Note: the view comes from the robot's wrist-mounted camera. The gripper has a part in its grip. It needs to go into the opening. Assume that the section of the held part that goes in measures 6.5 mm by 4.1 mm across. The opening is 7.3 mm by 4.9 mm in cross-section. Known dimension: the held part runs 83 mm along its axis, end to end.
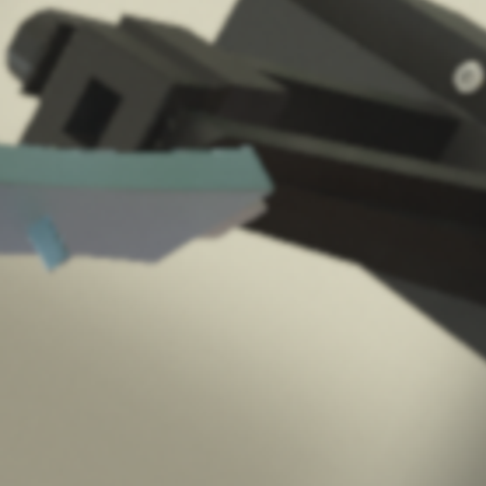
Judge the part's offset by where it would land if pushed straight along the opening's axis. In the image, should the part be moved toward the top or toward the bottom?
Top
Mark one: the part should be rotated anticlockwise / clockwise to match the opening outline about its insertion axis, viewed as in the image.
anticlockwise
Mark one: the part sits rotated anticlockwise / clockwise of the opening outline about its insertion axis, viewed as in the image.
clockwise
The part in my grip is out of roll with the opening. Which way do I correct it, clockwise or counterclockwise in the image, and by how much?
Counterclockwise, by 28°.
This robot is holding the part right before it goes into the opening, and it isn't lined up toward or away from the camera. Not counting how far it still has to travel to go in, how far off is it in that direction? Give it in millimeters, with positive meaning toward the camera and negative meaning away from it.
+17.6 mm
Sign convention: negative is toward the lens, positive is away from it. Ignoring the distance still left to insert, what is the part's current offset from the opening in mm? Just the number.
-17.6
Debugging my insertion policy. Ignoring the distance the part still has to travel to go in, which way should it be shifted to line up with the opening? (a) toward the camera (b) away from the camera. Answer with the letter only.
b
